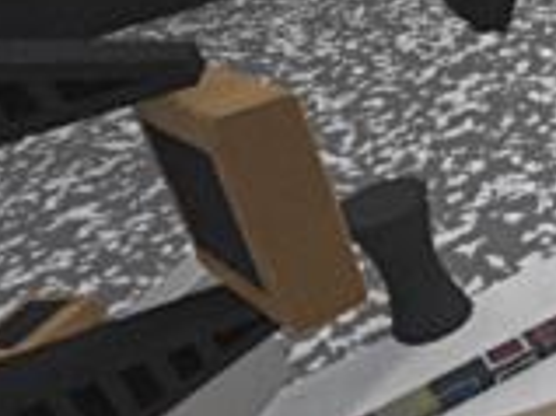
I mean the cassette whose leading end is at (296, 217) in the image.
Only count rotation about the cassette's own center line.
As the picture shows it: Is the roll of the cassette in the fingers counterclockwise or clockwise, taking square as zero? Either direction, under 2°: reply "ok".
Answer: clockwise
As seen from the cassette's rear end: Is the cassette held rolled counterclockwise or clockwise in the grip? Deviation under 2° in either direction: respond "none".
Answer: counterclockwise
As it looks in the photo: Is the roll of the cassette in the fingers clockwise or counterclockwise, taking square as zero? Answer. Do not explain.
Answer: clockwise
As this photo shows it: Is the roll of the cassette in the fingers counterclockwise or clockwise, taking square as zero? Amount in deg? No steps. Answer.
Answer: clockwise, 6°
